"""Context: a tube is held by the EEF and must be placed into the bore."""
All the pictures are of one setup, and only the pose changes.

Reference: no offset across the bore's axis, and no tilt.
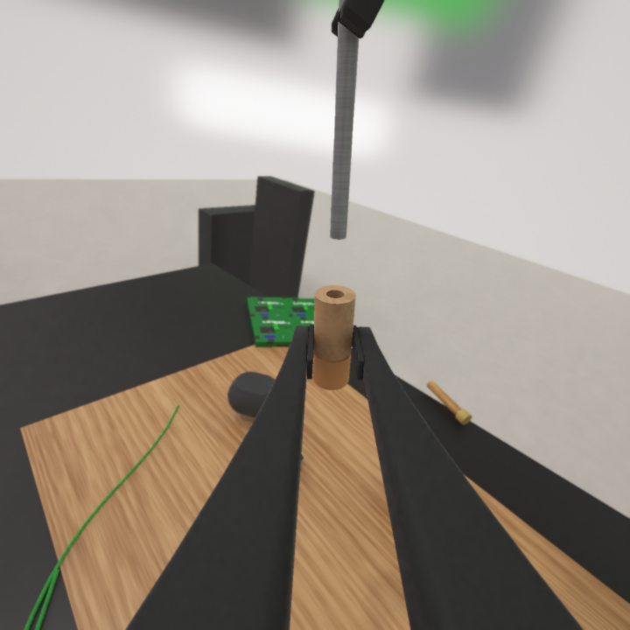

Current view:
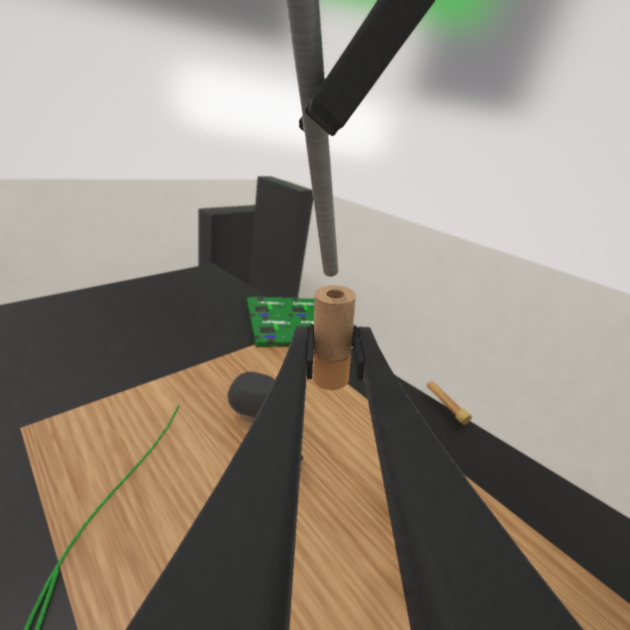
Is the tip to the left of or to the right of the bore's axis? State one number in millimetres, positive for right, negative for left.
-2.3

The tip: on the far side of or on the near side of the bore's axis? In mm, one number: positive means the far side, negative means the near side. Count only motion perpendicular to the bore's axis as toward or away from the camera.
+3.6
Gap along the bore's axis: 9.3 mm

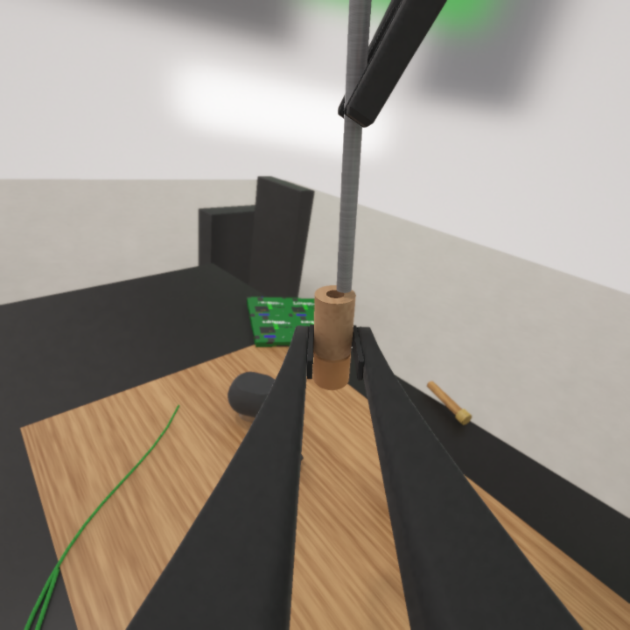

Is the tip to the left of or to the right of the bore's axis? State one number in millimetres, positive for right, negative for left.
+3.6

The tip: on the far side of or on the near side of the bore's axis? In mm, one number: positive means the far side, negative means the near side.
+0.7
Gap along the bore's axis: 2.0 mm

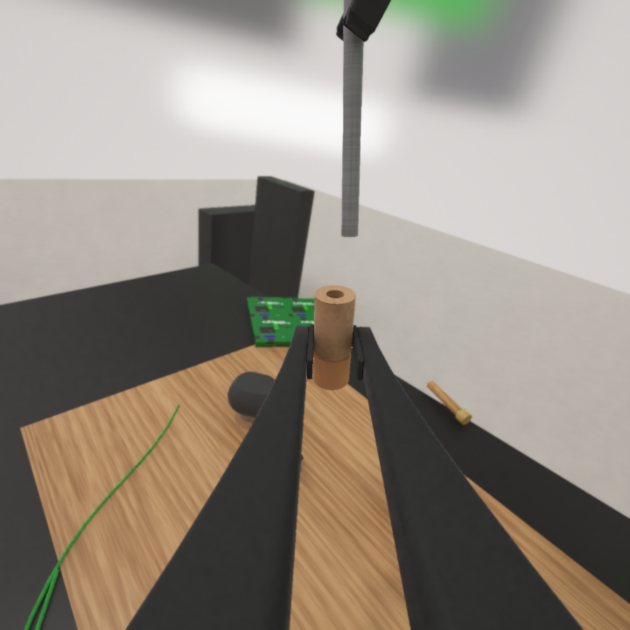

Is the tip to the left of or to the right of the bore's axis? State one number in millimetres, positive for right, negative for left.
+4.5

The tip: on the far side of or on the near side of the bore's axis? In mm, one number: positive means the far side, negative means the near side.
-0.1
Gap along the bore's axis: 25.8 mm

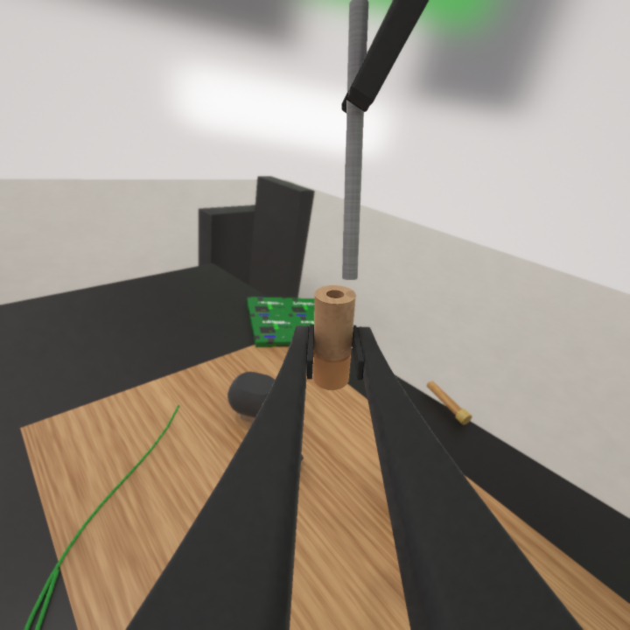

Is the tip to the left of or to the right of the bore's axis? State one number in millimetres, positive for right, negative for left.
+5.7

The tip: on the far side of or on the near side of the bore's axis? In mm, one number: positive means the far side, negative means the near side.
+1.3
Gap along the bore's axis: 7.1 mm

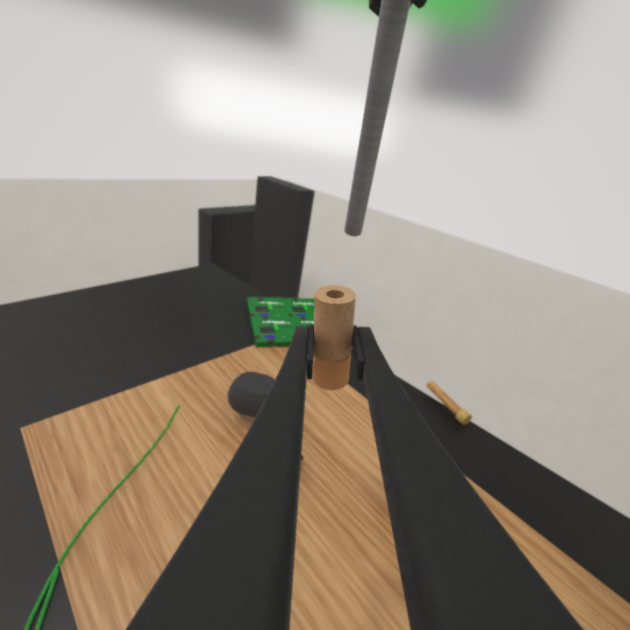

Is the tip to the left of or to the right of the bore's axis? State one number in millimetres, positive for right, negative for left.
+5.5

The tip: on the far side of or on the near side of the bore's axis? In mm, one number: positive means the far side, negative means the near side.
-5.8
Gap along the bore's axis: 29.4 mm

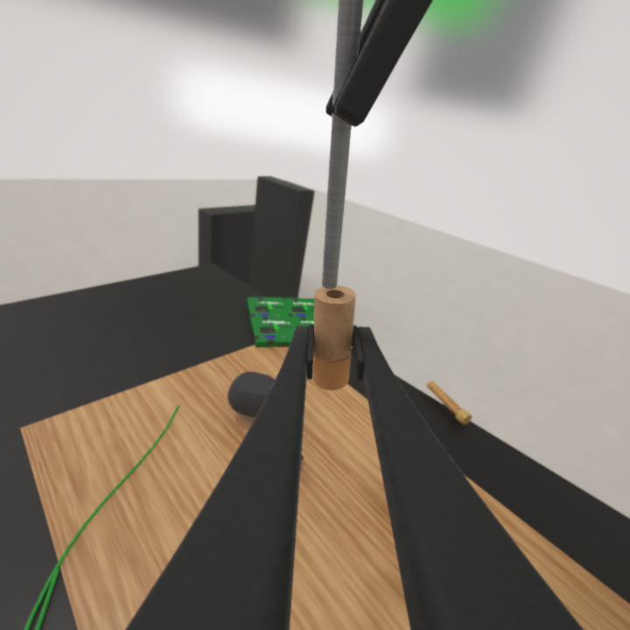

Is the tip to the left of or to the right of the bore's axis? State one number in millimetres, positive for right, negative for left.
-2.6

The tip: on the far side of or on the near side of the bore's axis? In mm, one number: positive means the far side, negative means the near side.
+2.5
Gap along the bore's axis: 3.2 mm

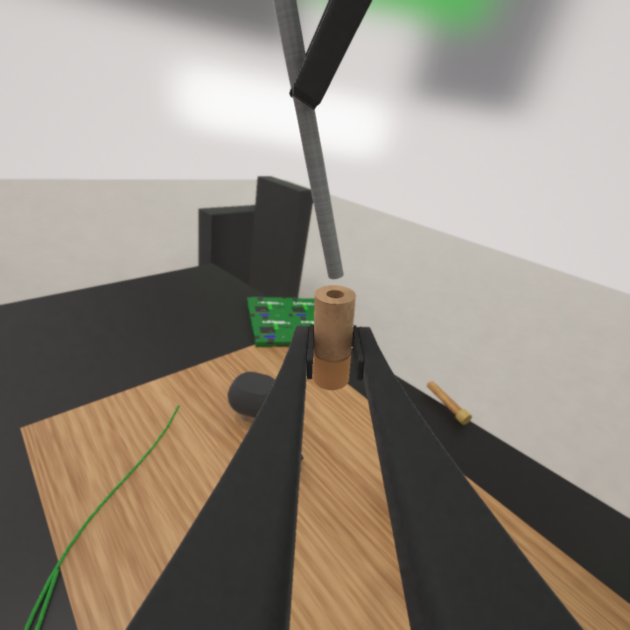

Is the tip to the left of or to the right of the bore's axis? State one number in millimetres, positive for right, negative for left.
0.0

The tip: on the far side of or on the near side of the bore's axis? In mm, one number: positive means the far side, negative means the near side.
0.0
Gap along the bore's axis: 8.6 mm
